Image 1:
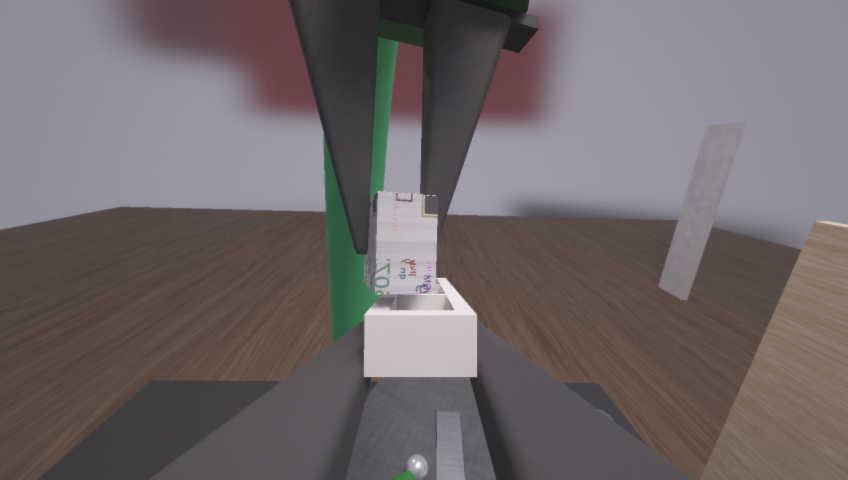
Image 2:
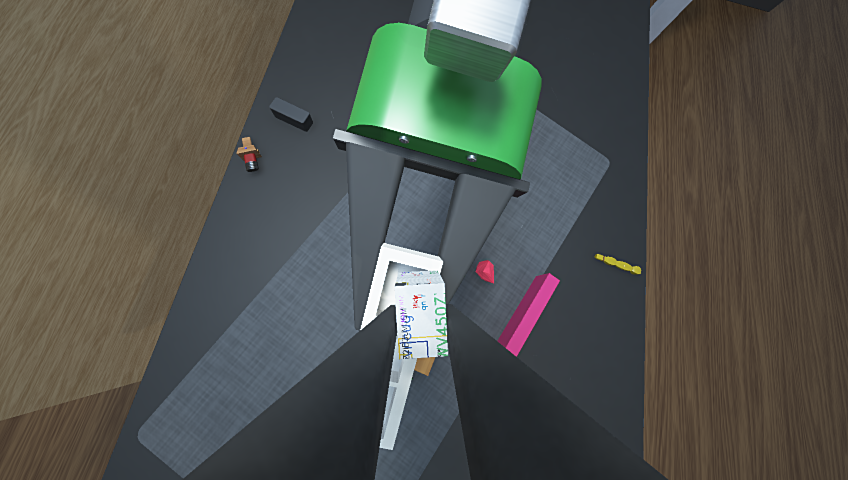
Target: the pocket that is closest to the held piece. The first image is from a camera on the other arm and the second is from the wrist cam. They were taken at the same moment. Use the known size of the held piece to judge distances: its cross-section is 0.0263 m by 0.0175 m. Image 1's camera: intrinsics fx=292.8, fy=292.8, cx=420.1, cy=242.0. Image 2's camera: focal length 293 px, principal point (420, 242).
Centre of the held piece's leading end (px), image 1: (395, 286)
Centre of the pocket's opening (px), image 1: (421, 301)
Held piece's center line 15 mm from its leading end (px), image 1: (397, 240)
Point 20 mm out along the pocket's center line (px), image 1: (421, 239)
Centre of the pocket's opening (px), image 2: (401, 293)
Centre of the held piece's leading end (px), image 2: (419, 300)
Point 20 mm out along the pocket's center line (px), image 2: (400, 306)
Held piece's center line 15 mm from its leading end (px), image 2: (420, 310)
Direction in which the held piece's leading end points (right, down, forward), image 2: [-0.03, -0.07, 1.00]
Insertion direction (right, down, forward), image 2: [-0.05, -0.10, 0.99]
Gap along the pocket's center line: 4.8 mm
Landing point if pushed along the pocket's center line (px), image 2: (419, 297)
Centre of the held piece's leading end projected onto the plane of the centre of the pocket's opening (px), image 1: (395, 301)
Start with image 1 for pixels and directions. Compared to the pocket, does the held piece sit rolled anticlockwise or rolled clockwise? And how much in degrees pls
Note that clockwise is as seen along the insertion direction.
18° anticlockwise
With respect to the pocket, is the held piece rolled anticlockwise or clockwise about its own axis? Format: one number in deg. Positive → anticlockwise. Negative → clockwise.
+18
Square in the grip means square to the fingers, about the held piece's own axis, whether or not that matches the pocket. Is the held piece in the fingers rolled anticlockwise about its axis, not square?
Yes
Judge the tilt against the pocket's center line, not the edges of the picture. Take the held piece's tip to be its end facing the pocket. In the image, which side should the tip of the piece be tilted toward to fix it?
Right
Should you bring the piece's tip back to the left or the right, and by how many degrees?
The right, 2°
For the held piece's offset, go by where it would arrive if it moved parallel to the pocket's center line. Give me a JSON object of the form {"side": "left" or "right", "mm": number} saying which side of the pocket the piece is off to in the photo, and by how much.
{"side": "left", "mm": 8.4}
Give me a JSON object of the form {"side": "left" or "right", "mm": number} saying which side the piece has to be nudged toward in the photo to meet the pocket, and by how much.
{"side": "right", "mm": 8.4}
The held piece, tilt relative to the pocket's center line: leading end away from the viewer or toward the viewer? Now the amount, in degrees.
1° away
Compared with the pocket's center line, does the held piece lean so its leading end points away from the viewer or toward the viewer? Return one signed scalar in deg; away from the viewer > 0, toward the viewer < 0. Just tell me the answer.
+1
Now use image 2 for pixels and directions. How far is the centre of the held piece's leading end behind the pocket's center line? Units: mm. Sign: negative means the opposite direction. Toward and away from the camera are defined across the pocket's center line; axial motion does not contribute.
+2.4
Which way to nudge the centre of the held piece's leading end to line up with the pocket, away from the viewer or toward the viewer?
Toward
